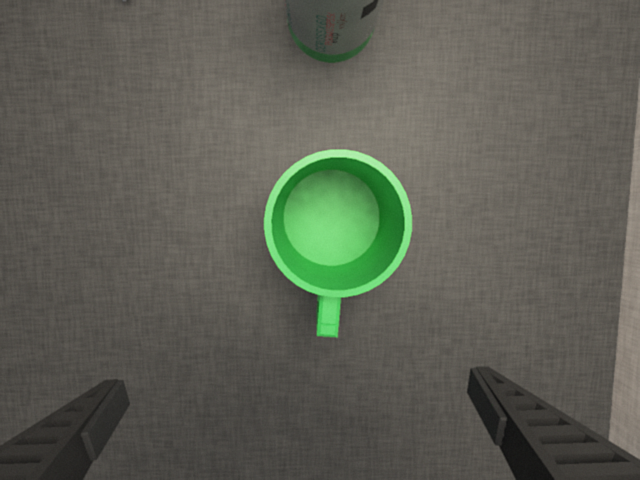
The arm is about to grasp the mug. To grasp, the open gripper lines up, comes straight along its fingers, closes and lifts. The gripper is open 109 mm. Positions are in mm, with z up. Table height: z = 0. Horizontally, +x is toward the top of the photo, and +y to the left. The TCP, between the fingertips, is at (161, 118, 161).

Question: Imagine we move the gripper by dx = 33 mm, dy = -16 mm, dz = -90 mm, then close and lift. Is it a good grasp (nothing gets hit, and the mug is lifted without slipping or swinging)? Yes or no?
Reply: Yes
